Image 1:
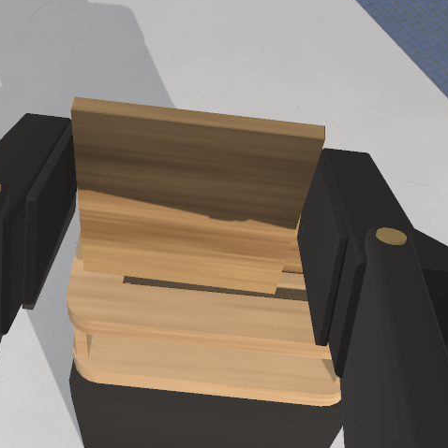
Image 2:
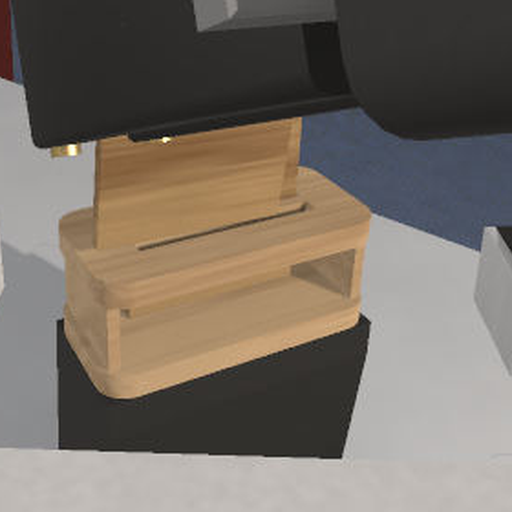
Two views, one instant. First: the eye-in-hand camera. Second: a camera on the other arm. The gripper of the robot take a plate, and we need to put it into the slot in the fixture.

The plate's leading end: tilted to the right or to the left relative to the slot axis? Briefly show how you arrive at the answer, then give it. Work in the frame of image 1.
Leading end at (179, 276)
50 mm back along its center line: (193, 157)
If it were straight, that would be at (187, 139)
The difference has a component of 7.9 px to the right
At about 4.89 px/mm, that's 7.9 / 4.89 = 1.6 mm
Its tail end leans asin(1.6 / 50) = 2° that way, so its leading end points to the left
Answer: Left
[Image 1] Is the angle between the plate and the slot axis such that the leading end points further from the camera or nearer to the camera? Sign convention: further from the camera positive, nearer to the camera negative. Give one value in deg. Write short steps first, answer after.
Leading end at (179, 276)
50 mm back along its center line: (193, 157)
If it were straight, that would be at (187, 139)
The difference has a component of 16.9 px nearer to the camera
At about 3.54 px/mm, that's 16.9 / 3.54 = 4.8 mm
Its tail end leans asin(4.8 / 50) = 6° that way, so its leading end points further from the camera
Answer: +6
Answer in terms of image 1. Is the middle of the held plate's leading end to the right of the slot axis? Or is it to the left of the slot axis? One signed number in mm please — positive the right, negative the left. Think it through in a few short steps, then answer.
Leading end at (179, 276), slot at (221, 285)
Gap along the axis ≈ 1.1 mm
Pushed straight in, it lands at (179, 279)
Its miss has a component of 42.2 px to the left
Scale that way ≈ 3.96 px/mm
Offset = 42.2 / 3.96 = 10.7 mm
Answer: -10.7
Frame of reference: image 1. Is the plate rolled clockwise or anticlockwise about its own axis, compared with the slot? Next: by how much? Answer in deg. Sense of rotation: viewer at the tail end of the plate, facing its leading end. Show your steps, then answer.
Across its leading end, its midline runs from (85, 265) to (274, 288)
Matched to the slot, that would run from (84, 266) to (274, 287)
So it's rolled about 0°
Answer: 0°
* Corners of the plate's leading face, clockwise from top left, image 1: (86, 259), (274, 282), (274, 294), (83, 271)
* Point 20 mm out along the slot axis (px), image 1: (227, 237)
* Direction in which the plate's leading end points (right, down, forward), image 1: [-0.05, 0.63, 0.78]
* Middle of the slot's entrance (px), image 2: (228, 224)
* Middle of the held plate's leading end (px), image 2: (188, 228)
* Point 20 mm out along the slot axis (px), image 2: (231, 150)
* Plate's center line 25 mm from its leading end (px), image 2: (198, 137)
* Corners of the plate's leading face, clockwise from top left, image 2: (92, 243), (270, 208), (277, 215), (97, 251)
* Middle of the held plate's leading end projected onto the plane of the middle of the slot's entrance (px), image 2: (188, 232)
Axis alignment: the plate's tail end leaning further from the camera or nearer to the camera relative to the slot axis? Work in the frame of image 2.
Nearer
